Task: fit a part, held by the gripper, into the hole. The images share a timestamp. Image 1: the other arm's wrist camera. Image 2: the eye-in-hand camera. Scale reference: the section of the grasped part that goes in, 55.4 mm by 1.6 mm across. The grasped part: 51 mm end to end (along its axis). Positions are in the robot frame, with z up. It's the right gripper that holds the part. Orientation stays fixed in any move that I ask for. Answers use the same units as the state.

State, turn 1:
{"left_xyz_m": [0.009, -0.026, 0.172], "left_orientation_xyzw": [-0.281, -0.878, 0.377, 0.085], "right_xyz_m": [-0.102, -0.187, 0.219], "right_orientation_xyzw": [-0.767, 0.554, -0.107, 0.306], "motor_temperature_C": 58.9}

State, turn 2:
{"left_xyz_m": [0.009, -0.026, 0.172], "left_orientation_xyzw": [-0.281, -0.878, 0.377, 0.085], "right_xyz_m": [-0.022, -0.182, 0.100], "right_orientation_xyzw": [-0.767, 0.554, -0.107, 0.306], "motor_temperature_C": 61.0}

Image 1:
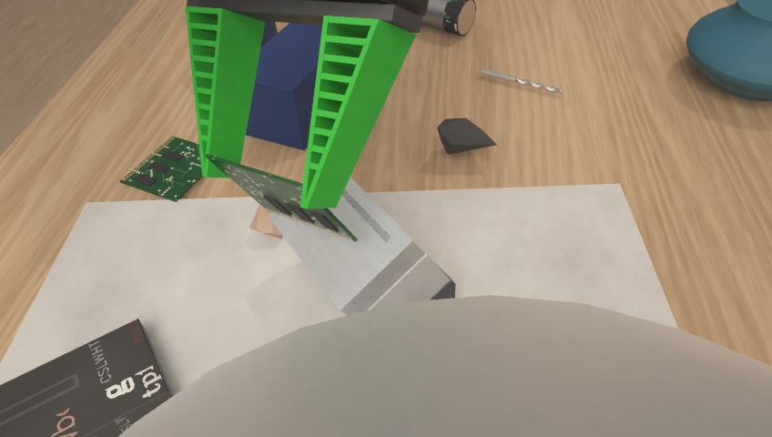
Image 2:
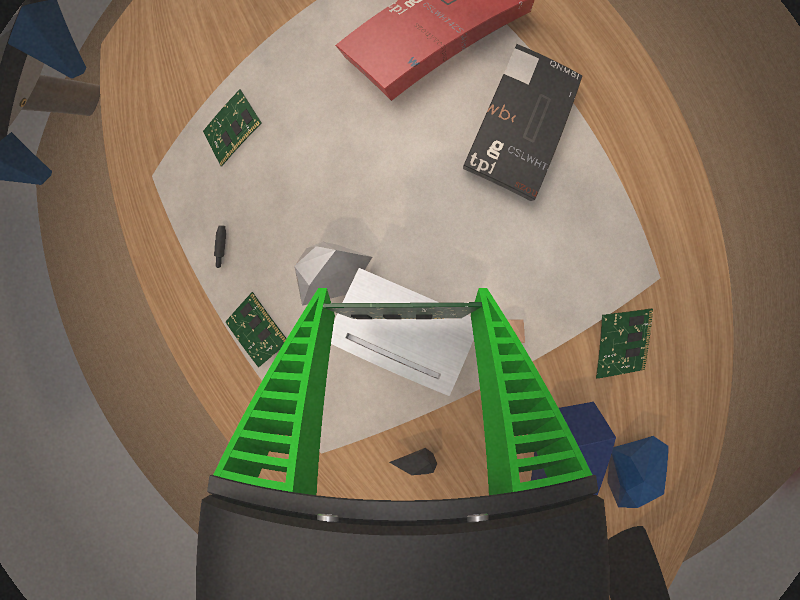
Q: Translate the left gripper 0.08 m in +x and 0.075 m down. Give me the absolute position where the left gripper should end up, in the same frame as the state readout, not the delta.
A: [0.089, -0.026, 0.097]
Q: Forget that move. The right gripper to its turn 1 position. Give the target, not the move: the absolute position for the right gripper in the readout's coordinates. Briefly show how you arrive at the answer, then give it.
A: Now at [-0.022, -0.182, 0.100]
Move by [-0.080, -0.005, 0.119]
x: -0.022 - 0.080 = -0.102
y: -0.182 - 0.005 = -0.187
z: 0.100 + 0.119 = 0.219
So: [-0.102, -0.187, 0.219]
